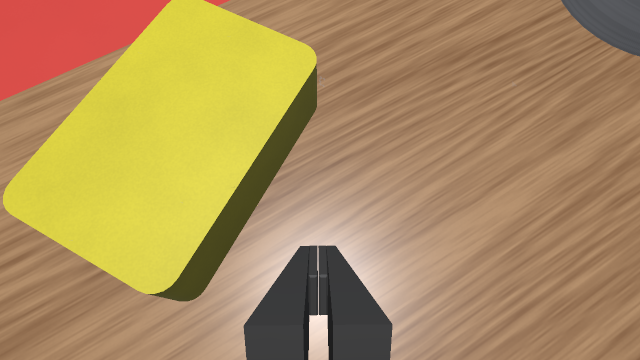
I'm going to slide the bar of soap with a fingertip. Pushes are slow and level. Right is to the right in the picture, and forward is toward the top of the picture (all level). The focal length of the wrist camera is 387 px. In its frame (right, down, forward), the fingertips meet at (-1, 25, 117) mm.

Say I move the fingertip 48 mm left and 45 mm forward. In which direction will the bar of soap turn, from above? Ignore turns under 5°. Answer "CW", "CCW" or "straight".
straight
